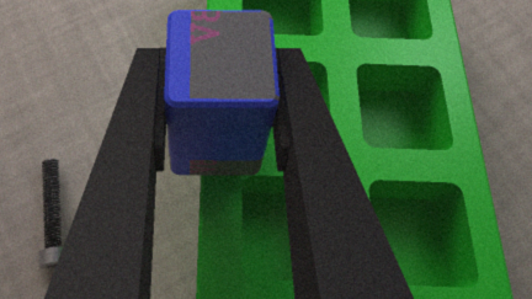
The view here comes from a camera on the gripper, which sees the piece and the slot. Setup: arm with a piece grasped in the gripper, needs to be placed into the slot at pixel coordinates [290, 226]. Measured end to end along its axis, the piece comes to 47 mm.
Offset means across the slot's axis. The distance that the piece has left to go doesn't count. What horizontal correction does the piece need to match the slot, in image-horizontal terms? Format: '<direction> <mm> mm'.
right 21 mm
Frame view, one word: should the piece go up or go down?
down
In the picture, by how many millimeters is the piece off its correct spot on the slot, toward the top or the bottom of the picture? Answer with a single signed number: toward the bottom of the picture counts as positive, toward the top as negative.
-25 mm
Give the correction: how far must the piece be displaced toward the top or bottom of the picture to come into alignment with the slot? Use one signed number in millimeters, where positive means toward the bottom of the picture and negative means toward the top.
+25 mm
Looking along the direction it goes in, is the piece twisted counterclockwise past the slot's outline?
Yes.
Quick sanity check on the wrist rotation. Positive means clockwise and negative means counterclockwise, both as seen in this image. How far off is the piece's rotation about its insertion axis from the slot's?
-2°
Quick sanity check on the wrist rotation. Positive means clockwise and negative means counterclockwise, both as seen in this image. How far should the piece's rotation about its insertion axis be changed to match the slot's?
2°
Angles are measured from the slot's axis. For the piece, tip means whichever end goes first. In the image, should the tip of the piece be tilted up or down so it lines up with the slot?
up
